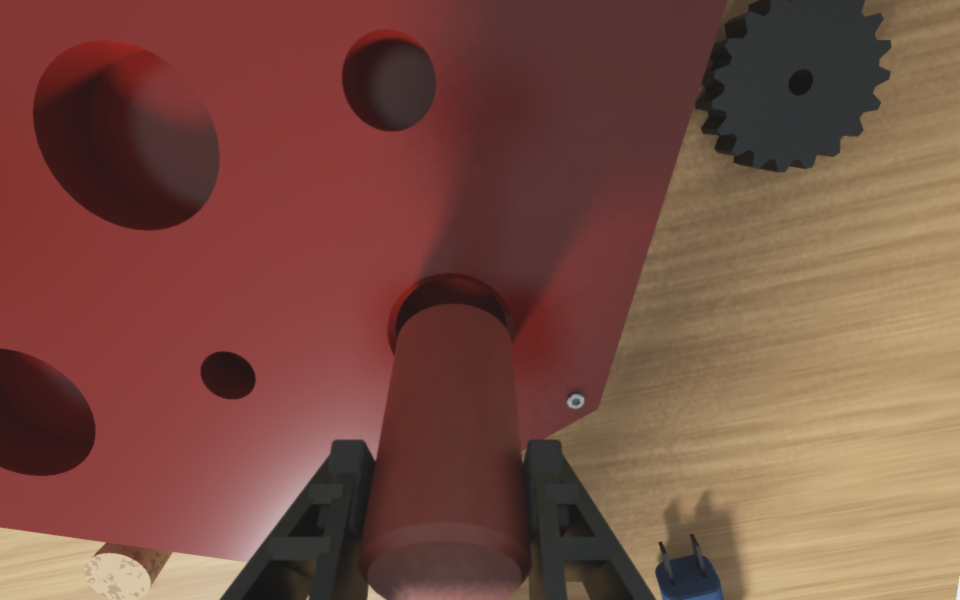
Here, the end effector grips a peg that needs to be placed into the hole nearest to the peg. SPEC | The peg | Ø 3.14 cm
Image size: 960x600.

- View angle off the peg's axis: 42 deg
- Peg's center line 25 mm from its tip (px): (451, 415)
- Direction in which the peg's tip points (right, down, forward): [-0.01, -0.60, 0.80]
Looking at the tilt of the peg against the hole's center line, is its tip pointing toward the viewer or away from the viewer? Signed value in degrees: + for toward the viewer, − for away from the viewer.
+17
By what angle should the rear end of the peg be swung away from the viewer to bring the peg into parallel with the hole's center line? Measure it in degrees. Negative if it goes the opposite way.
-17
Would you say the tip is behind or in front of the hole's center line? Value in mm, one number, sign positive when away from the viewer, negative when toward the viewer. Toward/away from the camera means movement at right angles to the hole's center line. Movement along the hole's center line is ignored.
+1.1
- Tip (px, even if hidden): (454, 344)
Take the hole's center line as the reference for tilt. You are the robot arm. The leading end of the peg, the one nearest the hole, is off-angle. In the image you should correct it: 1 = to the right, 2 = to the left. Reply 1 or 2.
1
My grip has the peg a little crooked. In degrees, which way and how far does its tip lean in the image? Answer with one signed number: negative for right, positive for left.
3°
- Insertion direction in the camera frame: [0.00, -0.34, 0.94]
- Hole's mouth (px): (451, 333)
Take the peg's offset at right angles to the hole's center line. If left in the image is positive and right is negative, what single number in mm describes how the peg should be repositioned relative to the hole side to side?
+1.3 mm
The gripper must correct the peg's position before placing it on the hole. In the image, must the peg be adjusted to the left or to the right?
To the left
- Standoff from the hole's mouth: 4.1 mm
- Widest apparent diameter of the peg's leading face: 99 px
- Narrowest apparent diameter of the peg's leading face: 73 px
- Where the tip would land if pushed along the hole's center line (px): (455, 338)
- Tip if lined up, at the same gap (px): (450, 339)
